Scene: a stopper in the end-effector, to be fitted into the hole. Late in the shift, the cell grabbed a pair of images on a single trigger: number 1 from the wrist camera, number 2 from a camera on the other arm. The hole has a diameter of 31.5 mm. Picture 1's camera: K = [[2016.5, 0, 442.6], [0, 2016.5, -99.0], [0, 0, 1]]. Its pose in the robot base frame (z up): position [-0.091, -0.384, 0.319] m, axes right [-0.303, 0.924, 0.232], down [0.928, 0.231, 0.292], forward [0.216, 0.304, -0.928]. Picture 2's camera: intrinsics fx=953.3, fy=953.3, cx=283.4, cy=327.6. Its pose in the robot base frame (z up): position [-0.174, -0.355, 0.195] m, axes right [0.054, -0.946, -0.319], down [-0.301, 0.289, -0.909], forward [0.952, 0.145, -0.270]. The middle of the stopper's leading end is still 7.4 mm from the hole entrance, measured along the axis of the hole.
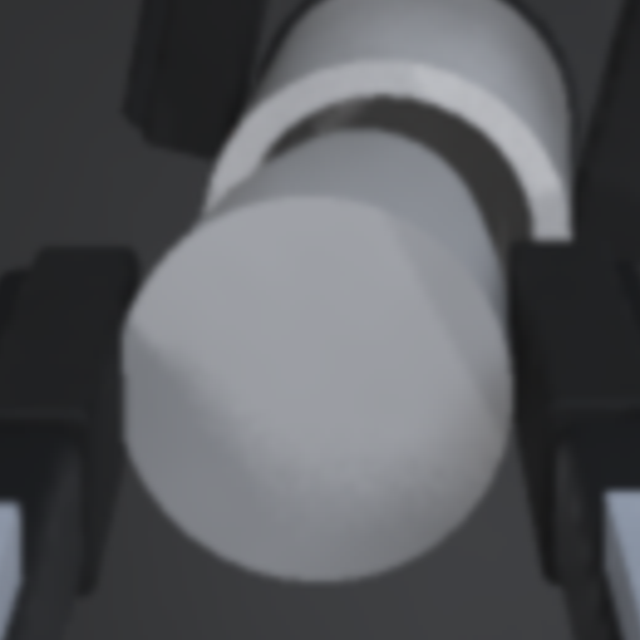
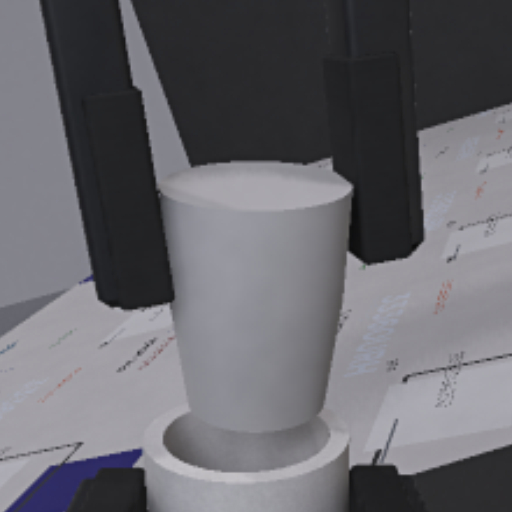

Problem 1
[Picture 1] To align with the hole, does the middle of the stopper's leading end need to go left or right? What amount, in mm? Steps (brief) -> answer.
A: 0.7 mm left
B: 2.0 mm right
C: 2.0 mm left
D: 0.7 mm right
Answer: Leading end at [362, 251], hole at [385, 238]
Gap along the axis ≈ 7.4 mm
Pushed straight in, it lands at [368, 226]
Its miss has a component of 19.3 px left
Scale that way ≈ 9.49 px/mm
Offset = 19.3 / 9.49 = 2.0 mm
Answer: B
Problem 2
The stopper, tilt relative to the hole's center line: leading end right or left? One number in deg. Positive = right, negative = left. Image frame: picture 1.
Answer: 1
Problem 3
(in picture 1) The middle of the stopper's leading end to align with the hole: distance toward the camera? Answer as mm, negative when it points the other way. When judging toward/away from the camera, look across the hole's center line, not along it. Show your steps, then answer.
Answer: Picture 1: leading end at [362, 251], hole at [385, 238]
Picture 2: leading end at [256, 398], hole at [246, 433]
Let g be the gap along the axis, d the offset away from picture 1's camera, and s the offset to the right in picture 1
s ≈ -2.0 mm
In picture 1 it looks 1.9 mm out along the axis: 0.35 g + 0.94 d + 0.01 s = 1.9
In picture 2 it looks 6.4 mm out along the axis: 0.9 g + 0.43 d + 0.02 s = 6.4
Solving: g = 7.5 mm, d = -0.8 mm
Answer: -0.8
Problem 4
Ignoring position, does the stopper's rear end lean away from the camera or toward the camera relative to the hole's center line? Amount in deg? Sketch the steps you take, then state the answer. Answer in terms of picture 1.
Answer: Leading end at [362, 251]
30 mm back along its center line: [328, 348]
If it were straight, that would be at [328, 373]
The difference has a component of 23.3 px toward the camera
At about 10.77 px/mm, that's 23.3 / 10.77 = 2.2 mm
Its rear end leans asin(2.2 / 30) = 4° that way, so its leading end points away from the camera
Answer: toward, 4°
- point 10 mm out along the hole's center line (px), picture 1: [377, 272]
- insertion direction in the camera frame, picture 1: [0.06, -0.18, 0.98]
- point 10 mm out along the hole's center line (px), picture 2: [245, 384]
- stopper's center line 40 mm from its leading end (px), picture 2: [255, 186]
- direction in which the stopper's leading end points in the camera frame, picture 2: [-0.01, 0.92, 0.39]
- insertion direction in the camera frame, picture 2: [0.01, 0.95, 0.33]
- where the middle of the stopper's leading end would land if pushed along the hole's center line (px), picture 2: [257, 435]
